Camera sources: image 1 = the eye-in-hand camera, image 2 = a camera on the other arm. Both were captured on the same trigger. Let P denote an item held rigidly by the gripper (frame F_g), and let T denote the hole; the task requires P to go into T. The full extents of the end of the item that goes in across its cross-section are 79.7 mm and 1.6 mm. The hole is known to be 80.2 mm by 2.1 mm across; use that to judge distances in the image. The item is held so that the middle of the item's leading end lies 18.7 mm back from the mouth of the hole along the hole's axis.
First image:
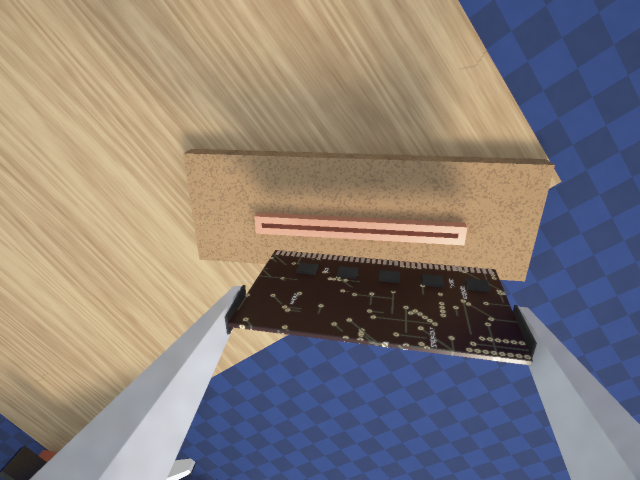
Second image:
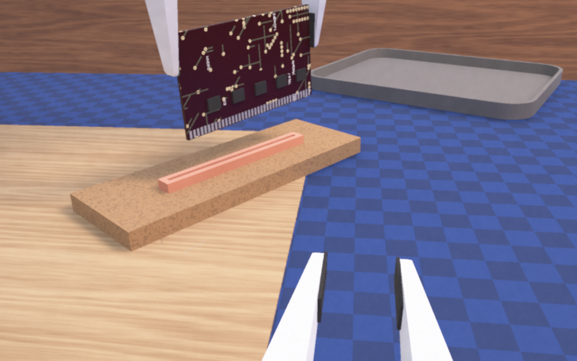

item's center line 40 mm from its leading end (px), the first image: (371, 328)
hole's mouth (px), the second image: (237, 155)
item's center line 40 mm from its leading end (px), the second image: (247, 30)
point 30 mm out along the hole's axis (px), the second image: (234, 95)
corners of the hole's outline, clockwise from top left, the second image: (169, 178), (291, 134), (294, 135), (171, 179)

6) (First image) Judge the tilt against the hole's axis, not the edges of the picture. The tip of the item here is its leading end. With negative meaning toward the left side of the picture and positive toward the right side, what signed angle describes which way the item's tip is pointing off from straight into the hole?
+3°
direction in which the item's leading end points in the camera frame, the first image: [0.19, -0.43, 0.88]
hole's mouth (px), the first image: (356, 230)
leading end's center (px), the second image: (254, 115)

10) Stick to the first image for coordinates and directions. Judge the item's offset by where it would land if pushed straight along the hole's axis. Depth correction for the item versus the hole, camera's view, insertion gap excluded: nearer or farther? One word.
nearer

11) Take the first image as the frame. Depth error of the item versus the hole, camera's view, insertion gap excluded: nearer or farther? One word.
farther
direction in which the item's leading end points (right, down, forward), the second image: [0.05, 0.89, 0.45]
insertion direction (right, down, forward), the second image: [0.01, 0.91, 0.41]
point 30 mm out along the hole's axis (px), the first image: (352, 266)

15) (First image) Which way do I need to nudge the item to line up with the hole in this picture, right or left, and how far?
Left, 10 mm

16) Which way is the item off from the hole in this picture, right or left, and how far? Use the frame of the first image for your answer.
Right, 10 mm
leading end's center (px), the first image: (380, 260)
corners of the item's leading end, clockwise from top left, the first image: (280, 250), (489, 268), (489, 272), (280, 253)
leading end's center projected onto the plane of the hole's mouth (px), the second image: (256, 151)
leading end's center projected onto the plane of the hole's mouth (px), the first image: (380, 239)

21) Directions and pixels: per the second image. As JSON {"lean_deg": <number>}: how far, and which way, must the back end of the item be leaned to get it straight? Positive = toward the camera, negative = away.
{"lean_deg": -2}

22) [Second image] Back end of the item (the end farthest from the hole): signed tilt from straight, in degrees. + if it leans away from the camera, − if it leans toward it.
-2°
